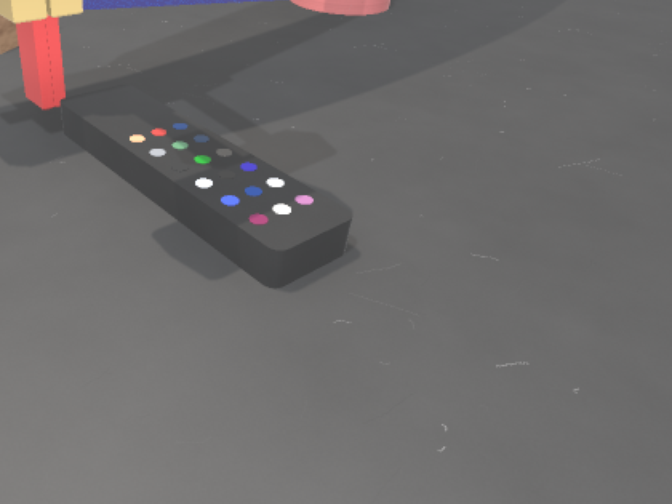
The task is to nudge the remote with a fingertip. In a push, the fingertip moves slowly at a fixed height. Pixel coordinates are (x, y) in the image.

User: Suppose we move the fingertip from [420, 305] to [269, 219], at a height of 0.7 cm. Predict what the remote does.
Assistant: It slides along with almost no turn.
